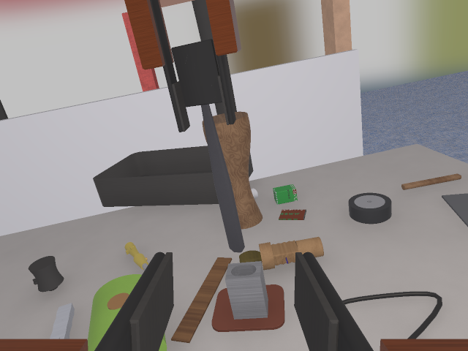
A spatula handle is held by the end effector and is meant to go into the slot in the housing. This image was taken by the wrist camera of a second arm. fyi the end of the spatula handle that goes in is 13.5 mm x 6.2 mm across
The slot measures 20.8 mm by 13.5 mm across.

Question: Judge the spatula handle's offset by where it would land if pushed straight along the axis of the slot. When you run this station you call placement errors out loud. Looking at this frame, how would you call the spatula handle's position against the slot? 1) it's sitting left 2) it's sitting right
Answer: 1

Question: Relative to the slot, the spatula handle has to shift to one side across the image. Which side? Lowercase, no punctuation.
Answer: right

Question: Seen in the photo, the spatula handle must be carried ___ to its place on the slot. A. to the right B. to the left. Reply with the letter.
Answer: A

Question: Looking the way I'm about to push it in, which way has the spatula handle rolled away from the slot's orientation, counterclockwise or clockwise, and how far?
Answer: Clockwise, 15°.

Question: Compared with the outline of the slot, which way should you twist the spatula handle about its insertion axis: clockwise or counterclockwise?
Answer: Twist it counterclockwise.

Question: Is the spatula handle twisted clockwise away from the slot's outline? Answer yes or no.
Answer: Yes

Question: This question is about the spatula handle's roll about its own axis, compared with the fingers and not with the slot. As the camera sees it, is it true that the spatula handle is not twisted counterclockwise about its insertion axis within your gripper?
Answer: Yes

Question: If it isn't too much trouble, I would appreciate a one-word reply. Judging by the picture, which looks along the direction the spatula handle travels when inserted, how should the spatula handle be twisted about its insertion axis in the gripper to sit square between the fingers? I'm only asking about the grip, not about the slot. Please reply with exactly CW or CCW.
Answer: CCW

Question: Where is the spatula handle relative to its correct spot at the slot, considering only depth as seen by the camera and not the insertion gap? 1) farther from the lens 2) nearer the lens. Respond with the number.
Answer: 1

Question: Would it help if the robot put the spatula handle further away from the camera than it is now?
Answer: No
